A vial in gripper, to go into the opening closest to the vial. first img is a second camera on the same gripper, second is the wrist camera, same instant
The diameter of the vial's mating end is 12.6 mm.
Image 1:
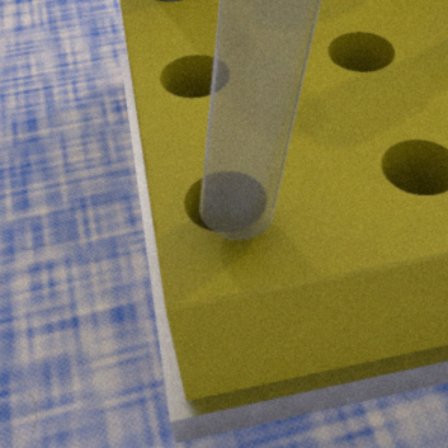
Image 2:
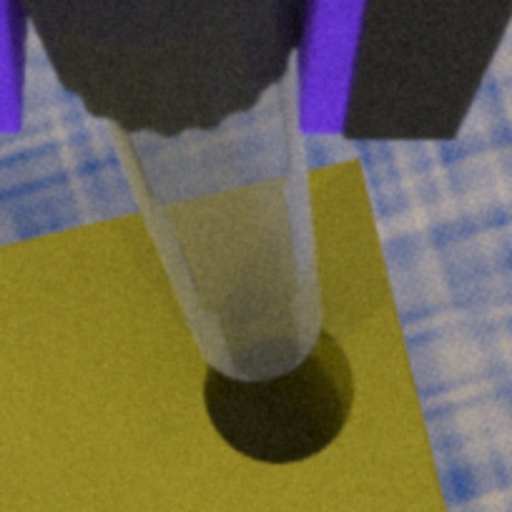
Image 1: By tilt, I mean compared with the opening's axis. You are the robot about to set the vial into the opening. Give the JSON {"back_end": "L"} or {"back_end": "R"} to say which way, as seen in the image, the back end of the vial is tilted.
{"back_end": "R"}

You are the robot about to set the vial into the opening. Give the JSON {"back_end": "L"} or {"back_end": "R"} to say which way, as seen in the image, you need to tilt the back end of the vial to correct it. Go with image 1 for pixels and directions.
{"back_end": "L"}

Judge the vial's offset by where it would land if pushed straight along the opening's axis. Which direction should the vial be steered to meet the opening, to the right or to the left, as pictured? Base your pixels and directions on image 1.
It should be steered to the left.

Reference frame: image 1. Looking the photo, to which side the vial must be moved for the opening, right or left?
Left

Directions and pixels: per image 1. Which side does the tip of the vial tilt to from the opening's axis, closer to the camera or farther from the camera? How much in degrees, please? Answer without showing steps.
farther, 2 degrees

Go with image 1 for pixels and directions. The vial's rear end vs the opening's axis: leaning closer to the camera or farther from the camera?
closer

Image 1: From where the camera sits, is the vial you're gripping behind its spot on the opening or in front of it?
In front
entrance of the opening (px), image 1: (225, 200)
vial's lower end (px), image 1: (236, 213)
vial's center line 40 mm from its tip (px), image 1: (267, 16)
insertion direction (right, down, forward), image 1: [0.00, 0.67, 0.75]
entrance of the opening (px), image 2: (278, 389)
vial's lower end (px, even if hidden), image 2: (257, 319)
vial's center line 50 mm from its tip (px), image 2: (191, 66)
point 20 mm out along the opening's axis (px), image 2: (299, 331)
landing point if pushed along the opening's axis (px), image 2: (254, 329)
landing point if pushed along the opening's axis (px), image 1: (237, 225)
